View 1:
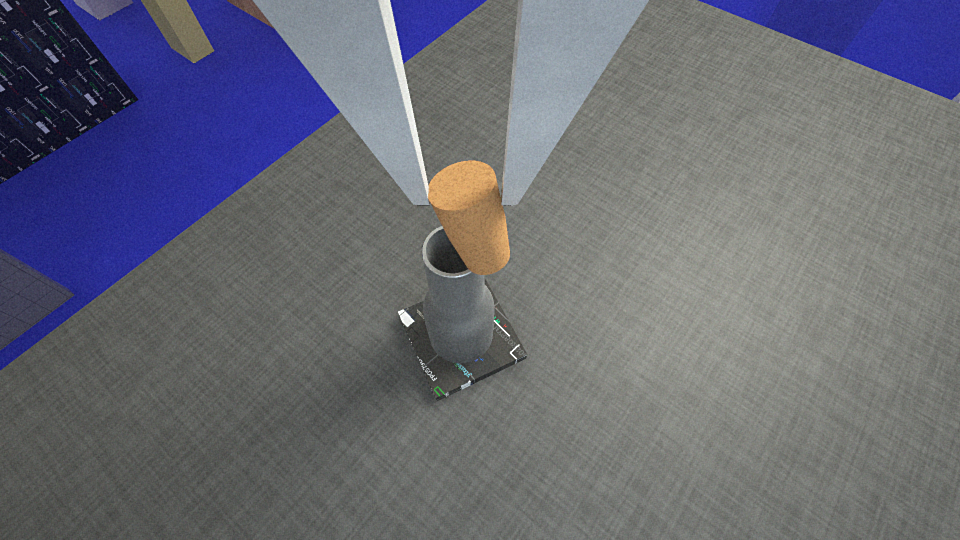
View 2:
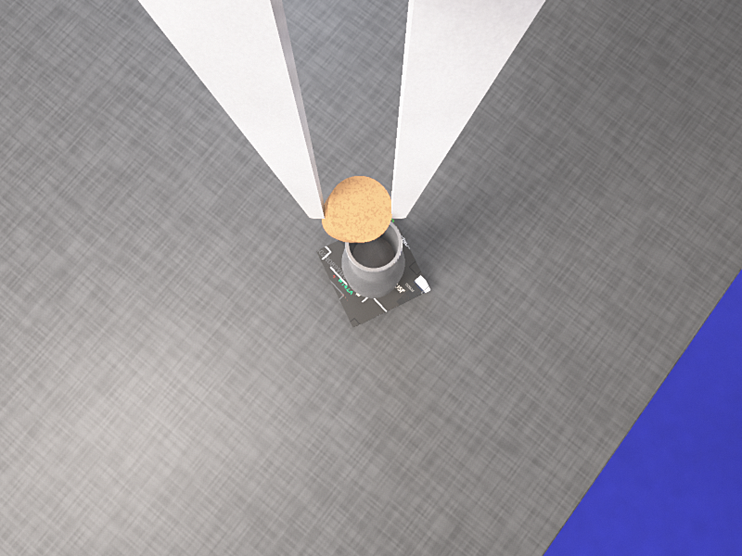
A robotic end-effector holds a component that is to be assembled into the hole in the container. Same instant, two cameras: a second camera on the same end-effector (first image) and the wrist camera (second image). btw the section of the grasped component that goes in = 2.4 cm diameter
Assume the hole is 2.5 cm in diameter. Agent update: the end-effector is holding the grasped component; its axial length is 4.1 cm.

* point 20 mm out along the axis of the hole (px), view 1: (450, 224)
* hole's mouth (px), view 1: (453, 249)
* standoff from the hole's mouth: 10 mm

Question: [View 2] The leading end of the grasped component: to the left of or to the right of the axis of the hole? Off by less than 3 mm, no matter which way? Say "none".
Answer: left

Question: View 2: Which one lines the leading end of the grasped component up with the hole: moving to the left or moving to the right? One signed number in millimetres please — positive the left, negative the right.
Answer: -15
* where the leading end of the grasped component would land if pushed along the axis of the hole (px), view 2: (343, 224)
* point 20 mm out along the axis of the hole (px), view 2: (374, 234)
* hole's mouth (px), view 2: (373, 243)

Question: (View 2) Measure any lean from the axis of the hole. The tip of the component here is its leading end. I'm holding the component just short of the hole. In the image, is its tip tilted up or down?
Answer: Up

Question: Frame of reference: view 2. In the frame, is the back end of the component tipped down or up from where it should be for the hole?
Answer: down
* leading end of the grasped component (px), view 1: (487, 256)
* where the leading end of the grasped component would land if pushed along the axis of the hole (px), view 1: (487, 268)
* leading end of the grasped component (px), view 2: (342, 219)
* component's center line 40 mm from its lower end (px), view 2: (360, 209)

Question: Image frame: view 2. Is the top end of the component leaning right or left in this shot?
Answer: Right.

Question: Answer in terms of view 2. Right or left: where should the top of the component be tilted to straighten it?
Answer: left

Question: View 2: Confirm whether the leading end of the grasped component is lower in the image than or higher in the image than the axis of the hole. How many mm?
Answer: higher, 10 mm

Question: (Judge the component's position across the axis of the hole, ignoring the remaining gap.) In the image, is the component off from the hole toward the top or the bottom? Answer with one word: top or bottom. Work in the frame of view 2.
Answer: top
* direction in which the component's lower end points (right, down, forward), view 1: [0.24, 0.60, 0.76]
